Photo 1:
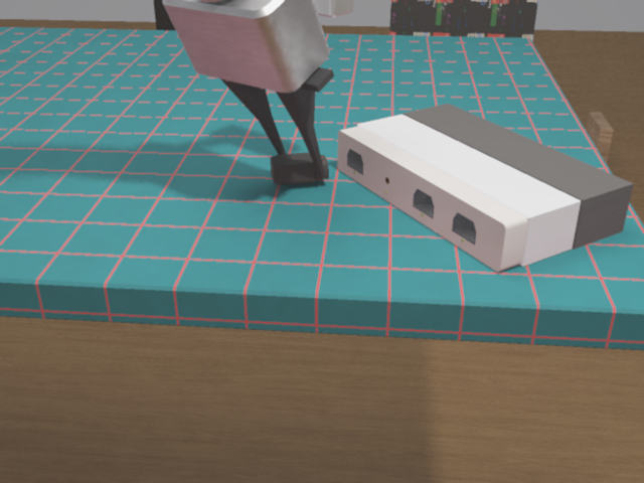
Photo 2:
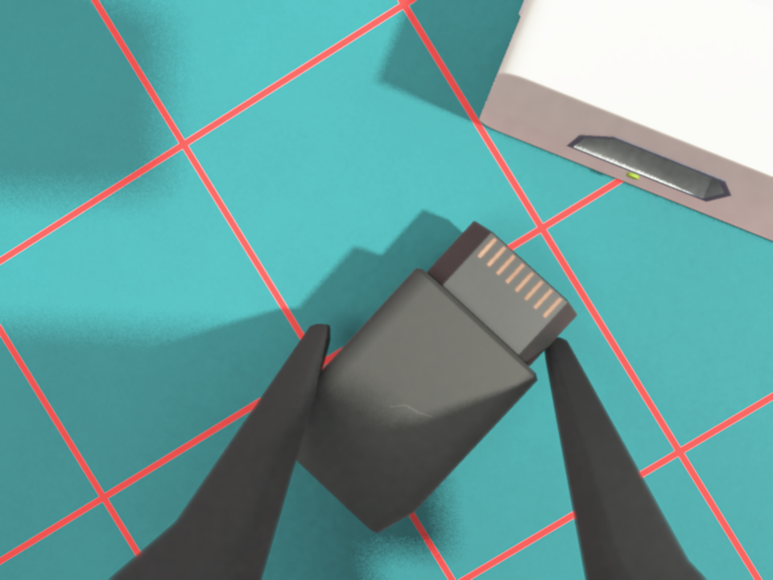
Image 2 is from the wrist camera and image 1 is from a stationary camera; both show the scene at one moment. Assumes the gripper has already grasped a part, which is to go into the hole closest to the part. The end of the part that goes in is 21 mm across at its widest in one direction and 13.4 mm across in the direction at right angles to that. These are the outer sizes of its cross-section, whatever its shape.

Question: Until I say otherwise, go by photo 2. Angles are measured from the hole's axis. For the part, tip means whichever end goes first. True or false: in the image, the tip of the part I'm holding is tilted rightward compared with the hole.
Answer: True
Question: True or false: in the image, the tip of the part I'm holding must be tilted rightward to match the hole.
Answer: False
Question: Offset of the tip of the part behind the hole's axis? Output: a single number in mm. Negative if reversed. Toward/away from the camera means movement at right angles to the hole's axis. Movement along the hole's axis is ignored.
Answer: 2
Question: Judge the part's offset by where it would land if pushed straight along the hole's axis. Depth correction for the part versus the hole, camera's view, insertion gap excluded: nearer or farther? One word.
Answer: nearer
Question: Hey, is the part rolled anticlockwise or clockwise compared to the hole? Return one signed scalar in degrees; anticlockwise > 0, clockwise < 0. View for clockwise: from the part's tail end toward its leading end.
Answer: 1.9
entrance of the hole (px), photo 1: (355, 161)
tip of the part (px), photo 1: (326, 166)
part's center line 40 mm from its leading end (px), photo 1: (276, 169)
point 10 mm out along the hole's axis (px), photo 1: (344, 163)
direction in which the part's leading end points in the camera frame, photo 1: [0.98, -0.09, 0.16]
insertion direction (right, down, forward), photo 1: [0.86, -0.25, 0.45]
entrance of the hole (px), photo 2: (651, 166)
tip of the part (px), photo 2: (525, 267)
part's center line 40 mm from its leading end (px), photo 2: (347, 458)
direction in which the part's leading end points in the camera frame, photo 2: [0.68, -0.74, -0.04]
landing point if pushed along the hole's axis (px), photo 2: (576, 143)
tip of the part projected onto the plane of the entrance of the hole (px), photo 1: (347, 160)
